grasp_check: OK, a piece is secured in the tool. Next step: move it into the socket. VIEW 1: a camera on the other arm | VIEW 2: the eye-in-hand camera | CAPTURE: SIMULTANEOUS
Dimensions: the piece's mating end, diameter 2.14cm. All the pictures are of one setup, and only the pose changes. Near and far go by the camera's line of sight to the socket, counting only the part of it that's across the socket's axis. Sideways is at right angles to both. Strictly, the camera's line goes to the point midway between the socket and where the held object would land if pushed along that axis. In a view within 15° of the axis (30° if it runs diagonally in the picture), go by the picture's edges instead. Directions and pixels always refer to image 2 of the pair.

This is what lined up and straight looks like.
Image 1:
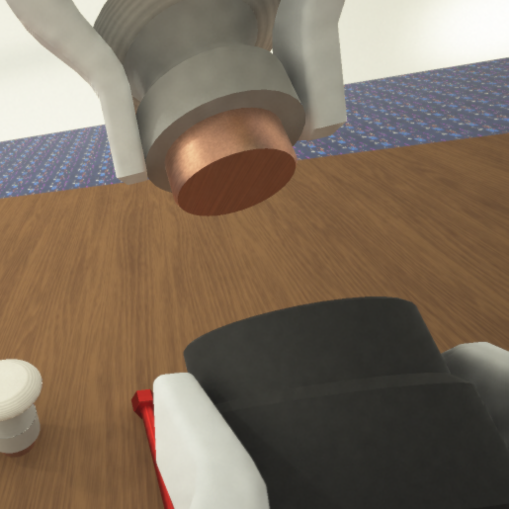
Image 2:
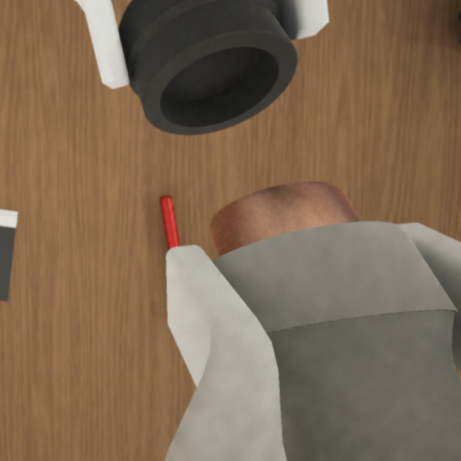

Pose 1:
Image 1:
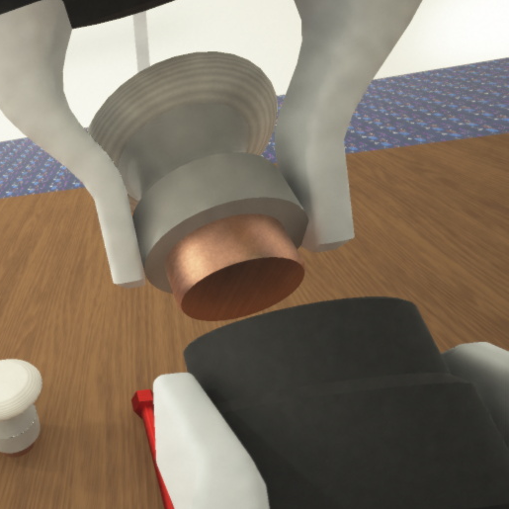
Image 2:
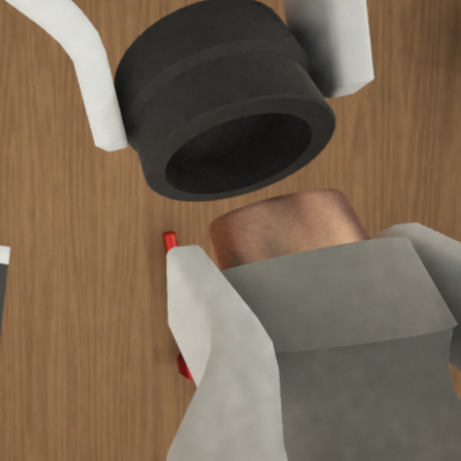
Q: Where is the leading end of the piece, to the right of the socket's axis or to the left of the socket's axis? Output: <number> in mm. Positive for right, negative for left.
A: 1.8

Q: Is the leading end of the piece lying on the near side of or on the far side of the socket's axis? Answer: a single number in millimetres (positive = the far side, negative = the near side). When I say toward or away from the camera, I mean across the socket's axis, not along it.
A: 4.8

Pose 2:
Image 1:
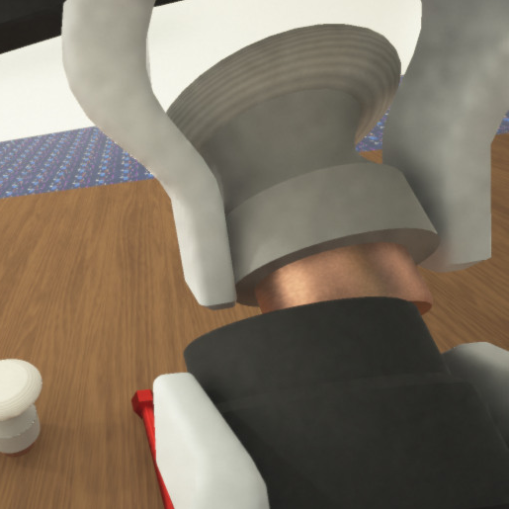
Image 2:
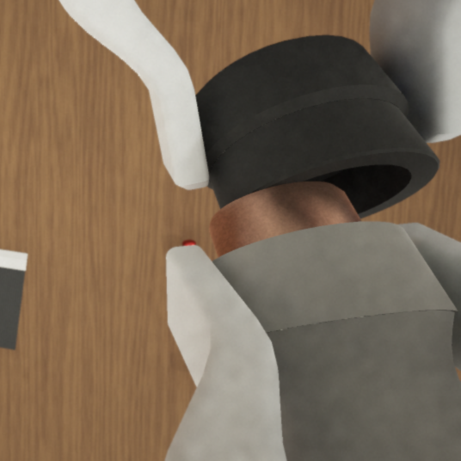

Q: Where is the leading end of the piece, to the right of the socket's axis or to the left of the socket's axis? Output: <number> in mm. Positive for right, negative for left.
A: -7.6

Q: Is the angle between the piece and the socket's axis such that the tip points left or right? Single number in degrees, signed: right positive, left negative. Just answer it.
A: 0
